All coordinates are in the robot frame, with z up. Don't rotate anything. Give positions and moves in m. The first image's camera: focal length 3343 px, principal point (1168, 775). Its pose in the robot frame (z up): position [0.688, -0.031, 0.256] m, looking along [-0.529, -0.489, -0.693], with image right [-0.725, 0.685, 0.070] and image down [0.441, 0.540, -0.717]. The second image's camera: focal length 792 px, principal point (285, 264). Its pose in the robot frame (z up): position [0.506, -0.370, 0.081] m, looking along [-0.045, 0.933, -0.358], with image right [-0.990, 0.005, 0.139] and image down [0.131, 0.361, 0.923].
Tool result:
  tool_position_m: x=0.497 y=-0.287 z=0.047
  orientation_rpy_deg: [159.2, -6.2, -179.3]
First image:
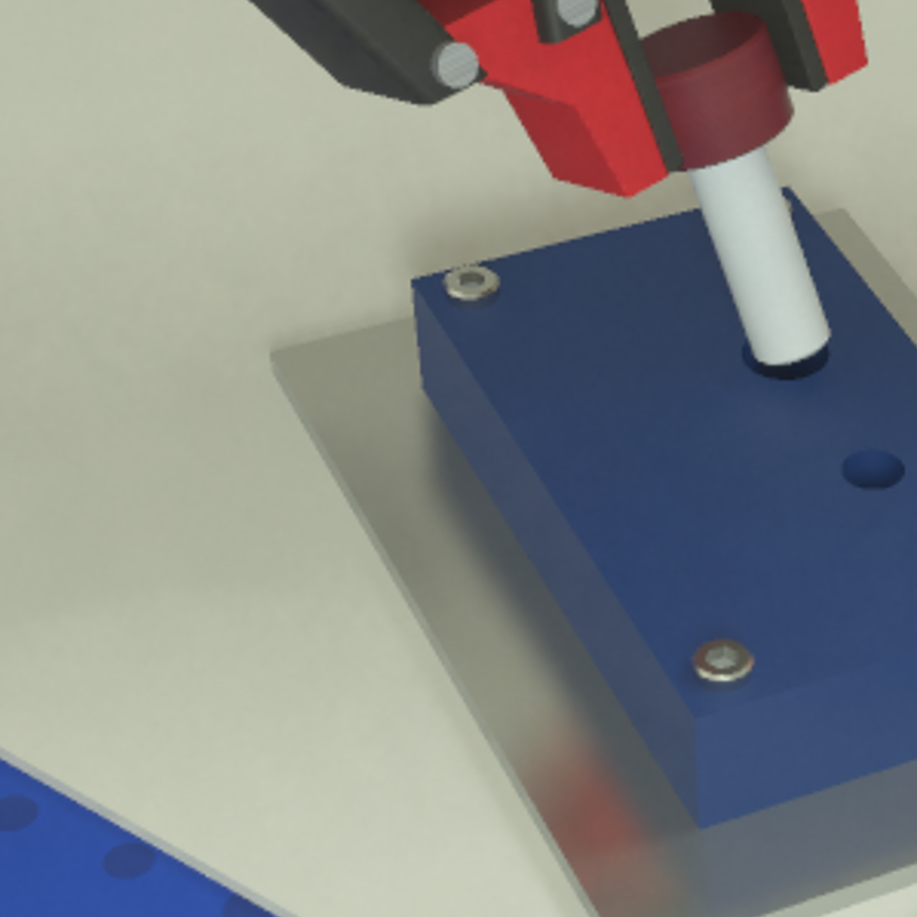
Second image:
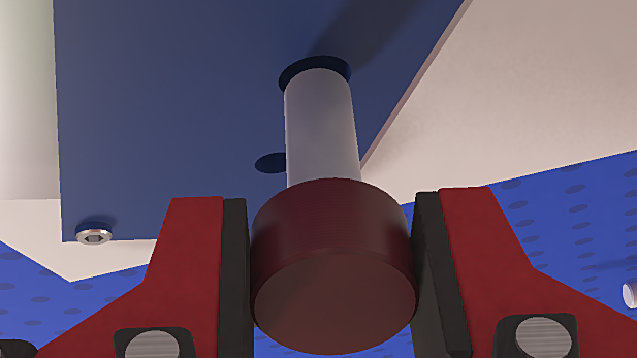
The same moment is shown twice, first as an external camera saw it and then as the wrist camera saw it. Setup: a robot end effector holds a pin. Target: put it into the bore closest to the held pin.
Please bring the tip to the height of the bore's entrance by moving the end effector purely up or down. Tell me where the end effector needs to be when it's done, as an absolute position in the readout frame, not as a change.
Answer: x=0.497 y=-0.287 z=0.045
